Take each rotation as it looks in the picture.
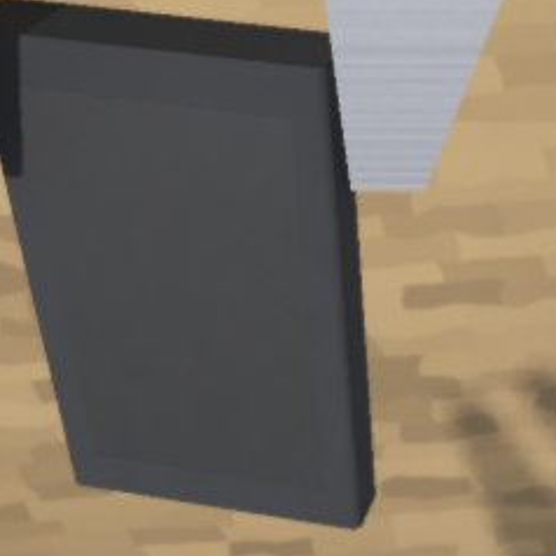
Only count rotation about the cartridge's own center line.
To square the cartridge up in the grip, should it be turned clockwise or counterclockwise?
Counterclockwise
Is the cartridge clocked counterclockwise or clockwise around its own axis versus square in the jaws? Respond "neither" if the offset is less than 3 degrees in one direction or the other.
Clockwise
